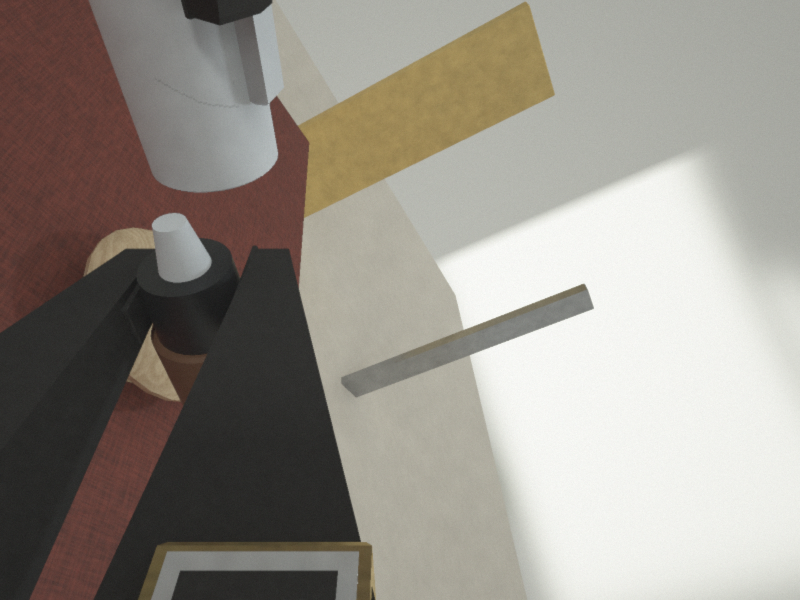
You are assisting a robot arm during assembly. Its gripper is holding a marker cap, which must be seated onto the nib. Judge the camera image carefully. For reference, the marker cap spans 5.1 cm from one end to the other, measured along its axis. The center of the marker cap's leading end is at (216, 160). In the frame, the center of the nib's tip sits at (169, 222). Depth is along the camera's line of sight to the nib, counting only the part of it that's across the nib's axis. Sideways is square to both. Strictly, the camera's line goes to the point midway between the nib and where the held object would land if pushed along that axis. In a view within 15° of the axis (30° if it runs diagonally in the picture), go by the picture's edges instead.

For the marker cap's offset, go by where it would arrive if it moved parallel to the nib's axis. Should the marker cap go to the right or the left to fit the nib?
It should go to the left.
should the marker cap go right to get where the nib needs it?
no
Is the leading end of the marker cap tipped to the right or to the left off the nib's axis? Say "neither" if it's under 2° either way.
neither
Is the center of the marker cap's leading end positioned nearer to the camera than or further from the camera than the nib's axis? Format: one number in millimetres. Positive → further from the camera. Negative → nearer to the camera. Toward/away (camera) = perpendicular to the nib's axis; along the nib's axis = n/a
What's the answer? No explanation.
8.3
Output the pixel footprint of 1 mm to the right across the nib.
7.9
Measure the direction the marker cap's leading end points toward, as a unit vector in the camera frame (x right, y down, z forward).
[0.00, 0.72, 0.69]
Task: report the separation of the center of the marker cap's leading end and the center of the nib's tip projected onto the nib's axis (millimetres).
3.2 mm
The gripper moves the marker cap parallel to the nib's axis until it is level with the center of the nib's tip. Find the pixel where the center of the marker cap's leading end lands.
(221, 179)
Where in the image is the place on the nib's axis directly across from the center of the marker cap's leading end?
(161, 202)
